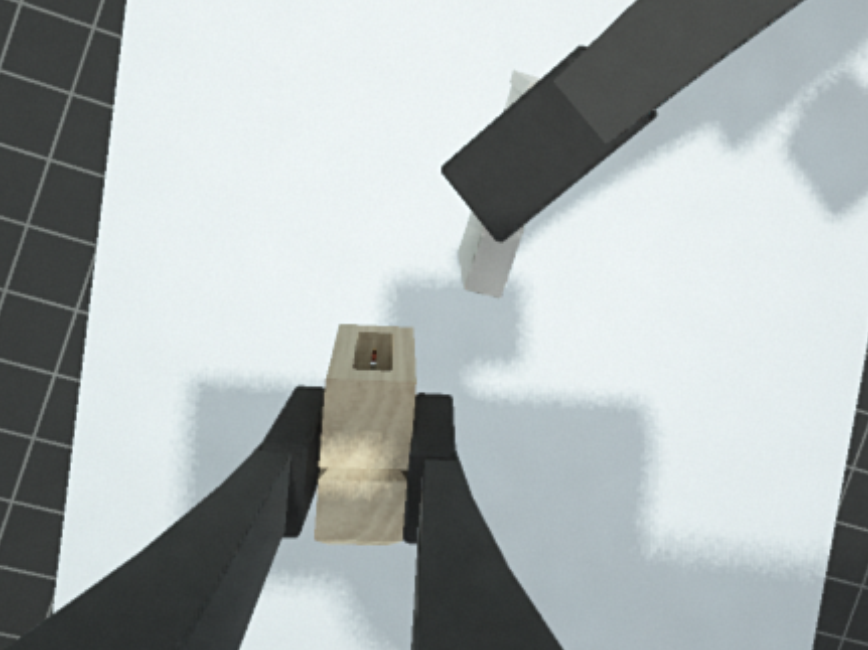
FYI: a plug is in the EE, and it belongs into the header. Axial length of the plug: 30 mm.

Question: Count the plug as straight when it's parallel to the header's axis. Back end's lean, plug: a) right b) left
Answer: a
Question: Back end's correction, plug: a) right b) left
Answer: b
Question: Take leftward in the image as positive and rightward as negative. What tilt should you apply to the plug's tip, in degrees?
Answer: -12°
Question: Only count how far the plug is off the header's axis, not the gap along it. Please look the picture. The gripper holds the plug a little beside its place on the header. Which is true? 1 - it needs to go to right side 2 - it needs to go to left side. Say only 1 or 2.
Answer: 2
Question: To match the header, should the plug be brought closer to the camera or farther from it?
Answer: Farther
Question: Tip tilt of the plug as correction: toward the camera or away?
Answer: As correction, the tip should be tilted 5° toward the camera.
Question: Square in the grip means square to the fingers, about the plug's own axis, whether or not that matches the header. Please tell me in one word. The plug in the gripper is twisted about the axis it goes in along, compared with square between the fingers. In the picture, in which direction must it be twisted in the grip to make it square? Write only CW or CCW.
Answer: CW
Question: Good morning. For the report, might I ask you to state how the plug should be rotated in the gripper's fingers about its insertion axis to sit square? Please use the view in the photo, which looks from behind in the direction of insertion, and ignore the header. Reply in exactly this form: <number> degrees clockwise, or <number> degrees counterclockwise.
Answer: 22 degrees clockwise
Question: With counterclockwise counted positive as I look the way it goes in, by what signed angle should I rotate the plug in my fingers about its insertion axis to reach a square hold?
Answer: -22°
